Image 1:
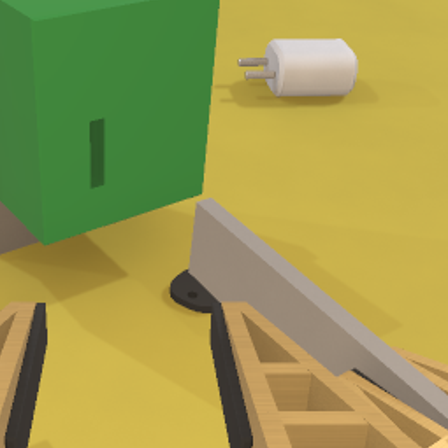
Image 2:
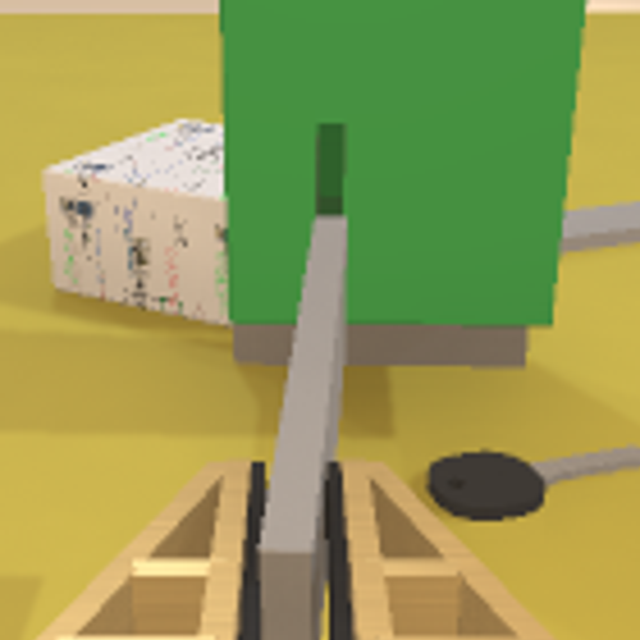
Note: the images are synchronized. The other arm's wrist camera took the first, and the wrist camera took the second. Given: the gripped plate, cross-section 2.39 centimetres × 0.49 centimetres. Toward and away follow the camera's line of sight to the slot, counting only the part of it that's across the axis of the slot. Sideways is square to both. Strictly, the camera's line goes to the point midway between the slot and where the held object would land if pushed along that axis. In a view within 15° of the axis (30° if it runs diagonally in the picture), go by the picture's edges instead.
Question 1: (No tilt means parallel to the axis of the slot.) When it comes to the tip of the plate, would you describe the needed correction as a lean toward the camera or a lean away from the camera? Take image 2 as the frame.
Away

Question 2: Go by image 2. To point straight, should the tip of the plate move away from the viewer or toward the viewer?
away

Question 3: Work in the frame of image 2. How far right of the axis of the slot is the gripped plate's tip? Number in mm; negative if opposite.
0

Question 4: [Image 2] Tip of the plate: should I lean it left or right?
Left.

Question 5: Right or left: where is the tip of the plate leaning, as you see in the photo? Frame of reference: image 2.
right

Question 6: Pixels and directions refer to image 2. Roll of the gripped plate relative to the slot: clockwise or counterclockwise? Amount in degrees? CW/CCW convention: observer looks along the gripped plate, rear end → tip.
0.0°
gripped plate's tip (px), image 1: [199, 235]
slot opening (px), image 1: [97, 154]
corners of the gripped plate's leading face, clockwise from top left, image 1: [195, 201], [210, 197], [202, 266], [187, 271]
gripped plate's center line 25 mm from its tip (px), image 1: [253, 284]
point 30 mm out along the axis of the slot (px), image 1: [148, 194]
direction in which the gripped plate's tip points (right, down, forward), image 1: [-0.50, -0.57, 0.65]
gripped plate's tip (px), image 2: [330, 290]
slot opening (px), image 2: [329, 186]
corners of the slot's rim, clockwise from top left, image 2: [316, 123], [344, 124], [342, 246], [315, 246]
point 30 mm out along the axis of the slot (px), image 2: [329, 234]
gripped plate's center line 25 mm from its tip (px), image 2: [321, 359]
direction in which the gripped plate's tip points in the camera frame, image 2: [0.07, -0.51, 0.86]
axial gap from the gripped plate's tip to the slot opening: 55 mm
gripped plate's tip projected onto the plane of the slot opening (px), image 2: [331, 190]
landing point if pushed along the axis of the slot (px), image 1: [97, 156]
